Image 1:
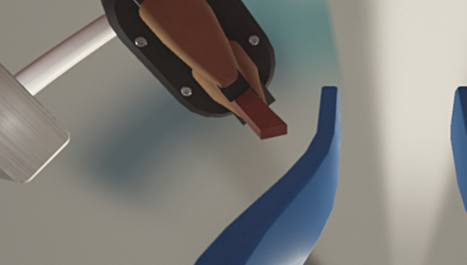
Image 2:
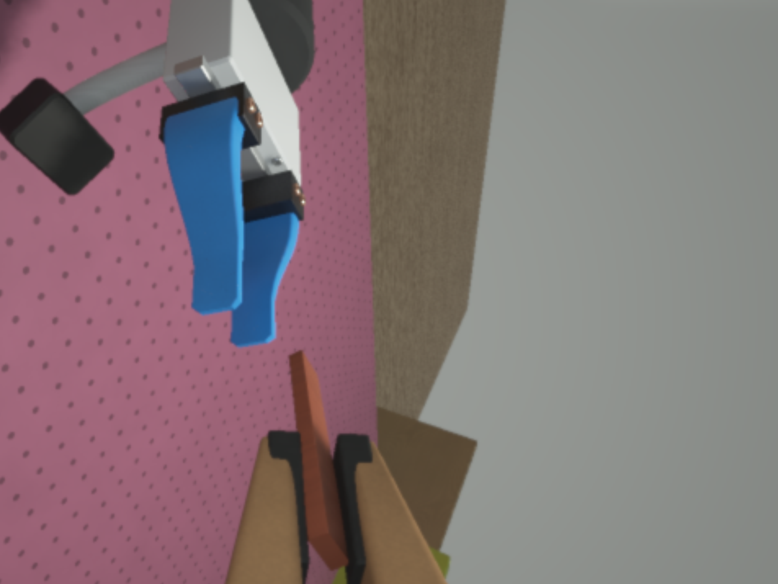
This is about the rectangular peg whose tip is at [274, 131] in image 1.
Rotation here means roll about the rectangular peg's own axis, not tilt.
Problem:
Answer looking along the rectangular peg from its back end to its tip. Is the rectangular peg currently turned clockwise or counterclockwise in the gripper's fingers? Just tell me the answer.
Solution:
counterclockwise
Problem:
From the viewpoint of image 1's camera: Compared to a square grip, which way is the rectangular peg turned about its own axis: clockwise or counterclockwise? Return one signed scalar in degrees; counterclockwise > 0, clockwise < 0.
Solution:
-32
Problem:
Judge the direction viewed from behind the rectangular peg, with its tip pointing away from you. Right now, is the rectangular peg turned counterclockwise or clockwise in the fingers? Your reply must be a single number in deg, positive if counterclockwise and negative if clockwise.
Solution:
+32
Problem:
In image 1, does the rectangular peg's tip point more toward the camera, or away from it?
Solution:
toward
